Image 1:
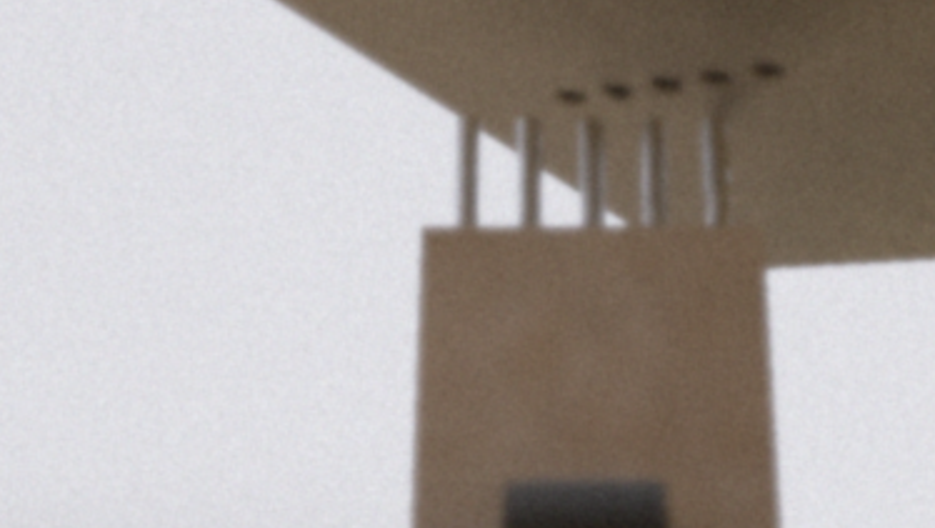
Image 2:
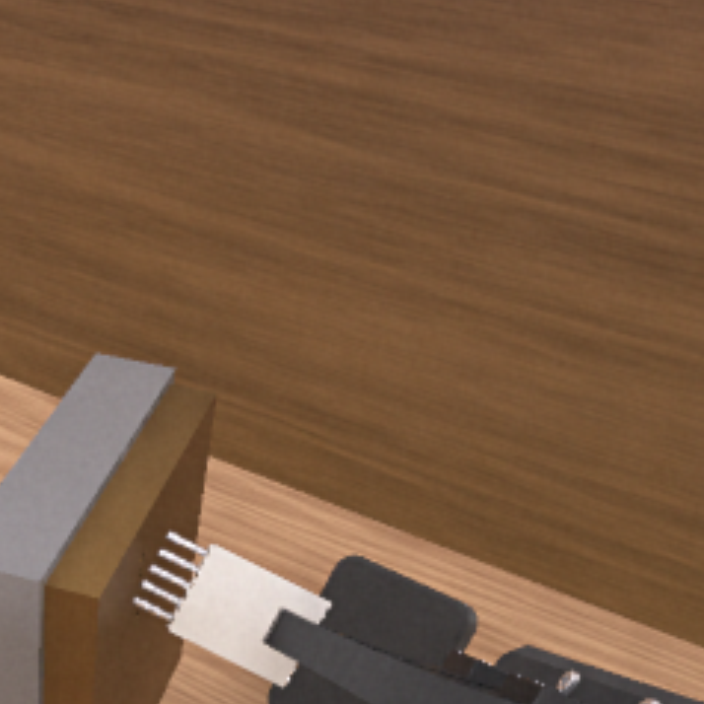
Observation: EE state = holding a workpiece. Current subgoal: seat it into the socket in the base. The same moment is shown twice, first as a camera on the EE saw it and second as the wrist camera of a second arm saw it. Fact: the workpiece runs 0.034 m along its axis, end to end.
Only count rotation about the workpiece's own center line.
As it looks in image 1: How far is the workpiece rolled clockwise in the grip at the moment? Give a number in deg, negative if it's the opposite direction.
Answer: 0
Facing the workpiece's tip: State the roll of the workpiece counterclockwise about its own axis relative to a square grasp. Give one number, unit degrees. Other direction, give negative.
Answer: 0
